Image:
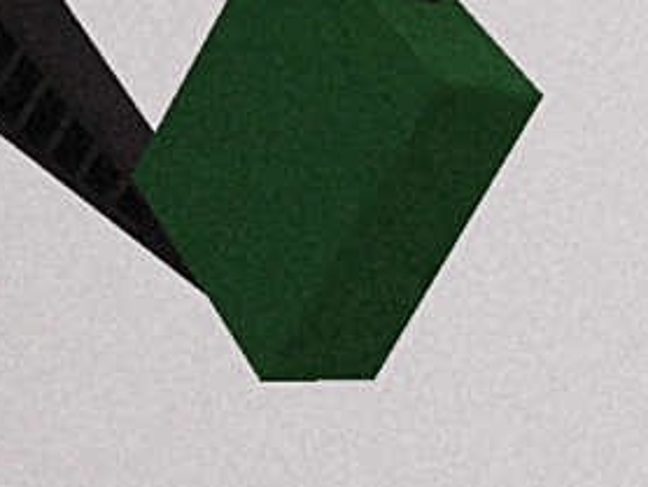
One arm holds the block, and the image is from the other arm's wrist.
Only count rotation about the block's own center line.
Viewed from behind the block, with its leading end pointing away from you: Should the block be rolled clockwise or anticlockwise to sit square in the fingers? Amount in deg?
anticlockwise, 3°
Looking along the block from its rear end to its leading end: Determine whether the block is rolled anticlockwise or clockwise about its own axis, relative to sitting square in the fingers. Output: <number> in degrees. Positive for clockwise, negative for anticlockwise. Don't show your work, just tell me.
3
